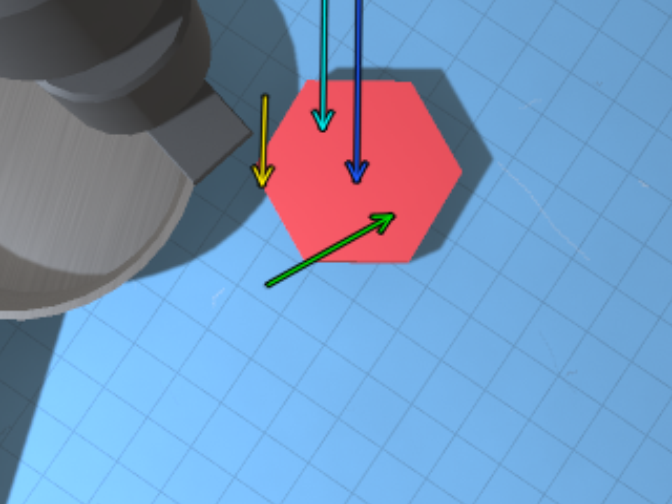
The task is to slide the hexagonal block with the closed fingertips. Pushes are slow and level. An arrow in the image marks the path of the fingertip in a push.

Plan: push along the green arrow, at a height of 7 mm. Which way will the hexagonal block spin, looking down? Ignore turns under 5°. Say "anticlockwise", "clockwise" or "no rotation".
anticlockwise

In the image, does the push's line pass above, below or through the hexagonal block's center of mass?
Below it

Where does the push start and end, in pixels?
From [267, 284] to [391, 216]
